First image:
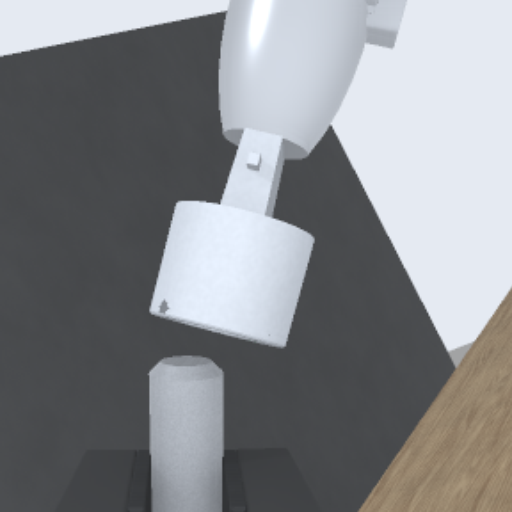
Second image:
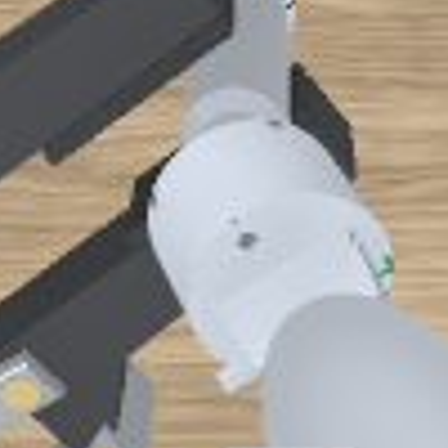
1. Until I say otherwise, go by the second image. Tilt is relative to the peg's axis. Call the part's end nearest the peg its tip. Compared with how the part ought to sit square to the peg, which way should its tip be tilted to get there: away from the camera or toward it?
Away from the camera
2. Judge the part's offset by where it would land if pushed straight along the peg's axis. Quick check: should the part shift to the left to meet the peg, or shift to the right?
It should shift to the left.
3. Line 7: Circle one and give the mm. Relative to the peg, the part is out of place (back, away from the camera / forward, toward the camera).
Back, away from the camera, 5.0 mm
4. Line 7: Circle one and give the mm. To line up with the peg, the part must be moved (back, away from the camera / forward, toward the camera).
Forward, toward the camera, 5.0 mm
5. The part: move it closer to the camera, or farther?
Closer
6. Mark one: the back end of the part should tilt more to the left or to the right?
left
